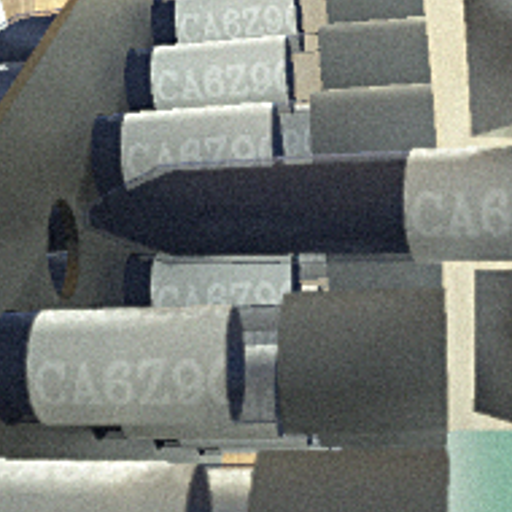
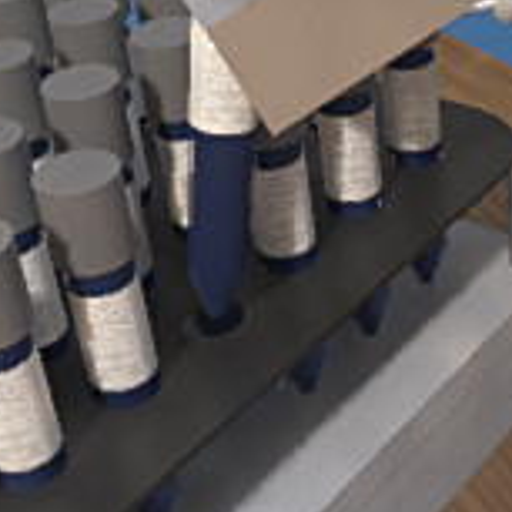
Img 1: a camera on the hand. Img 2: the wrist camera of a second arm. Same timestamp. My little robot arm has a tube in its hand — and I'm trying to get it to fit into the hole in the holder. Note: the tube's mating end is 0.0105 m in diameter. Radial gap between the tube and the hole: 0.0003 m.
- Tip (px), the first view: (87, 217)
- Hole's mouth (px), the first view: (64, 249)
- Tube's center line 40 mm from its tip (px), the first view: (462, 204)
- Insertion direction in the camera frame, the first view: [-0.92, 0.03, 0.39]
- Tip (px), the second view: (216, 314)
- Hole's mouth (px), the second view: (212, 317)
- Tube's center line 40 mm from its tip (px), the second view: (224, 93)
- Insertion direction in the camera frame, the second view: [0.05, 0.85, 0.53]
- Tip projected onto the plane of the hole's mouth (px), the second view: (219, 327)
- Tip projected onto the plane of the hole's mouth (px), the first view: (61, 218)
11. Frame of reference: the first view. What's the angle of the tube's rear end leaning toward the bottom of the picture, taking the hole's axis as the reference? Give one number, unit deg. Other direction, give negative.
1
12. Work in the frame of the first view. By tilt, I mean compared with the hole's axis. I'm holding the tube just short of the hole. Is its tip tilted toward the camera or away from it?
Away from the camera.
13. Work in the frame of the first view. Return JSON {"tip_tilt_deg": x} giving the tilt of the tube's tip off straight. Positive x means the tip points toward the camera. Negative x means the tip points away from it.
{"tip_tilt_deg": -11}
